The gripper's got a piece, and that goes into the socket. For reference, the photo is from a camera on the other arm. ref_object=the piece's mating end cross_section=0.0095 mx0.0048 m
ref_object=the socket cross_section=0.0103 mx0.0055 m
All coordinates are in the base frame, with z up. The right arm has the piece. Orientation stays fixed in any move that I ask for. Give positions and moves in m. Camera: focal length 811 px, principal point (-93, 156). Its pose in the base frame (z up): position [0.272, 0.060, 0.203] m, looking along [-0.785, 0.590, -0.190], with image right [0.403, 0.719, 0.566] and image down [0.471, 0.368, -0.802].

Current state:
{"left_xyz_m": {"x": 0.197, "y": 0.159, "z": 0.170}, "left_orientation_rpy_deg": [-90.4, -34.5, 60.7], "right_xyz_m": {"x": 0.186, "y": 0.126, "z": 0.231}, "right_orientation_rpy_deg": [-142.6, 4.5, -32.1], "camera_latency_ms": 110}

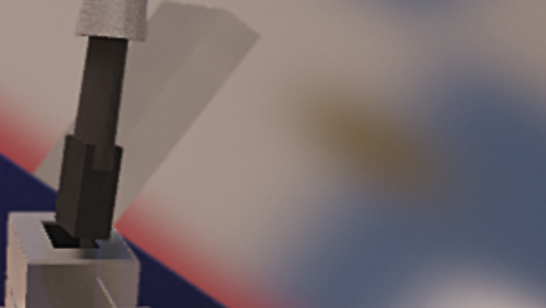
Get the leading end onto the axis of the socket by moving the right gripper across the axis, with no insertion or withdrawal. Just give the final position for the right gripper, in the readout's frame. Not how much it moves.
{"x": 0.182, "y": 0.128, "z": 0.231}
